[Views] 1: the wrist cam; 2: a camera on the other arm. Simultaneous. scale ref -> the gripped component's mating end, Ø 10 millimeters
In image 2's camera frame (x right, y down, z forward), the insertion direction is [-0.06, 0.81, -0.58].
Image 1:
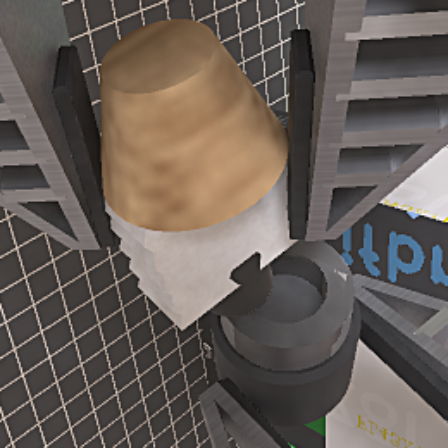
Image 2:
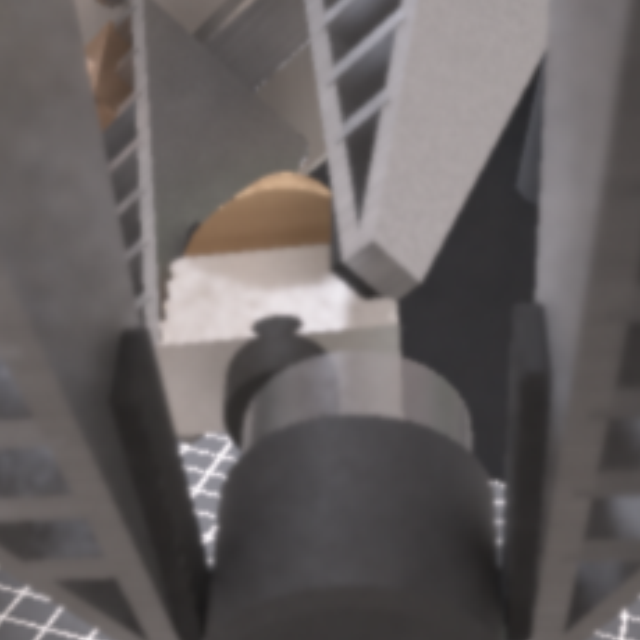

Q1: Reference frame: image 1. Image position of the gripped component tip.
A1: [235, 286]
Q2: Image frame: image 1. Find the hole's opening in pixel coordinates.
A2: [285, 286]
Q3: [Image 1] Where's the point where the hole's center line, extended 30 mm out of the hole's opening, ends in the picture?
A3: [289, 137]
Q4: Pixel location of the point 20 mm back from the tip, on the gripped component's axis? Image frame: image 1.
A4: [198, 176]
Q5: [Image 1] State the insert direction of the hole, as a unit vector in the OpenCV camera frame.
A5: [0.12, 0.59, 0.80]
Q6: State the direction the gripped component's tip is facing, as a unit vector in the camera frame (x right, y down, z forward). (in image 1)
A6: [0.28, 0.68, 0.68]
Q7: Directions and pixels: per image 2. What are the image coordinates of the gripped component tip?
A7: [280, 420]
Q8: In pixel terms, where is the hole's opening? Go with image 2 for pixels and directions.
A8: [356, 435]
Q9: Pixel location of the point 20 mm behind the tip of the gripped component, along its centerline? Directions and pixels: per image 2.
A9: [284, 303]
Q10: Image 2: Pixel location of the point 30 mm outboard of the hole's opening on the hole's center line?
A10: [359, 203]
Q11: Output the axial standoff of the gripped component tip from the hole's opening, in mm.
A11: 4.4
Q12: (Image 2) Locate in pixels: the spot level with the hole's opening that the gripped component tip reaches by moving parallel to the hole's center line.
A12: [278, 458]
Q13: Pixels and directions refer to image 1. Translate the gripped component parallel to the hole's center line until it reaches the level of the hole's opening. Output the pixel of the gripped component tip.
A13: [236, 303]
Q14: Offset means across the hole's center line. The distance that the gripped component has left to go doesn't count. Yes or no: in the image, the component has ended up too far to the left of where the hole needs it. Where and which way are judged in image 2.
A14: Yes
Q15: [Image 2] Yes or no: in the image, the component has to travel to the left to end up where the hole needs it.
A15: No
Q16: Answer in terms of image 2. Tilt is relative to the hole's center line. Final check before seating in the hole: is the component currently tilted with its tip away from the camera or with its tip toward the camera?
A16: It is tilted with its tip 12° toward the camera.
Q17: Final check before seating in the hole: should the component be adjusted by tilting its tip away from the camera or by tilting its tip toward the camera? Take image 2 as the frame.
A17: It should be adjusted by tilting its tip 12° away from the camera.
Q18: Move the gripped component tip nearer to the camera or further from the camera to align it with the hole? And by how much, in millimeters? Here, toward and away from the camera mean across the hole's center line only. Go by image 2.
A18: 3.0 mm nearer
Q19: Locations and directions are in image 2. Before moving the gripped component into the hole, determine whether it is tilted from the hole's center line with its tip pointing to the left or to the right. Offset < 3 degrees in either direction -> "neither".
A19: neither
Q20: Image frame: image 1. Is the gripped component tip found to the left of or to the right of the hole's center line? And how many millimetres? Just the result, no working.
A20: 6.5 mm left
